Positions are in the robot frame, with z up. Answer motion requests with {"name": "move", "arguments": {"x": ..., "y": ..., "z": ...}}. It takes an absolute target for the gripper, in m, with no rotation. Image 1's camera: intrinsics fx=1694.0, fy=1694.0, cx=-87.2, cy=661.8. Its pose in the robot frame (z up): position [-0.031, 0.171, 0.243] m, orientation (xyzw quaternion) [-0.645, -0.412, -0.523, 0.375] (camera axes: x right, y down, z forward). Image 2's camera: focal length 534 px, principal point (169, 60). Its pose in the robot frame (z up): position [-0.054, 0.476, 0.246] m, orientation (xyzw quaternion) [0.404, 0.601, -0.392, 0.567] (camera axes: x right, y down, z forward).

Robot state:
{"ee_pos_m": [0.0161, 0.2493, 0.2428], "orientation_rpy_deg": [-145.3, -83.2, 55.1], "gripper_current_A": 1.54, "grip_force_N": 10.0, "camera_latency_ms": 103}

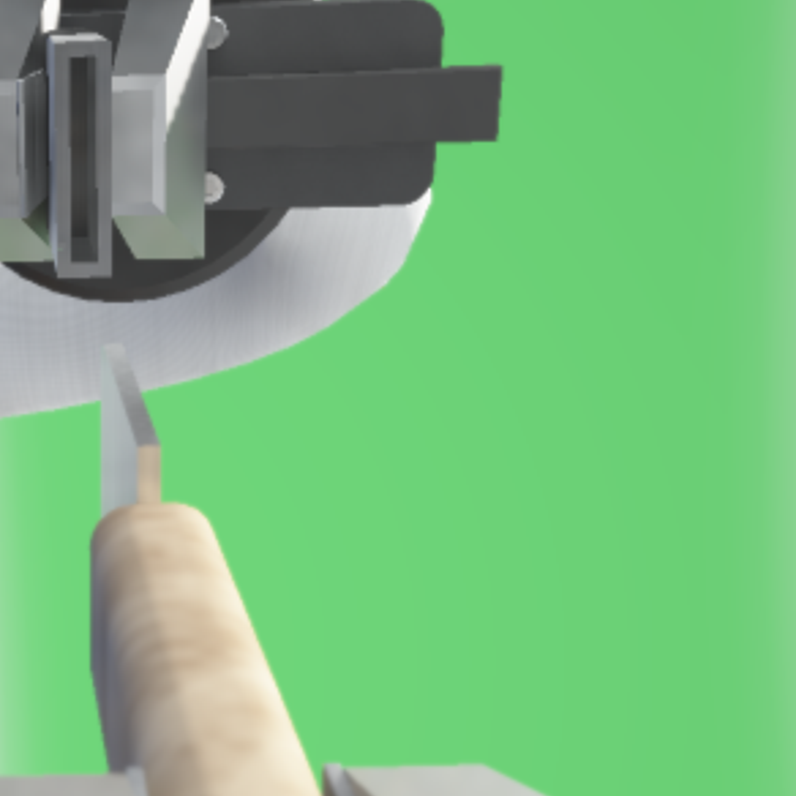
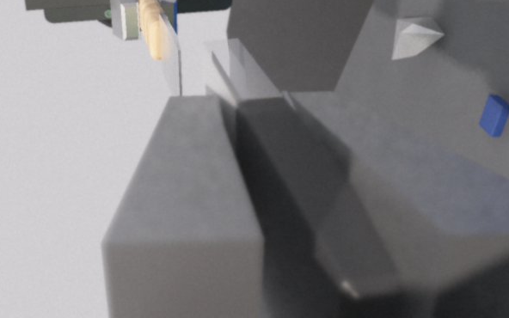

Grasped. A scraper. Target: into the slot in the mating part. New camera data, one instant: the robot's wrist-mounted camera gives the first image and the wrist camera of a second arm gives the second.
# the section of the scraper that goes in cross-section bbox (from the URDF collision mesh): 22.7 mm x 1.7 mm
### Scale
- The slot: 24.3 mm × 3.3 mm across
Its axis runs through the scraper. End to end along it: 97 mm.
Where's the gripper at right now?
[0.0161, 0.2493, 0.2428]

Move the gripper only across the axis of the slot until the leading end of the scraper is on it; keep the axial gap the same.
{"name": "move", "arguments": {"x": -0.0035, "y": 0.2495, "z": 0.2453}}

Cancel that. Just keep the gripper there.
{"name": "move", "arguments": {"x": 0.0161, "y": 0.2493, "z": 0.2428}}
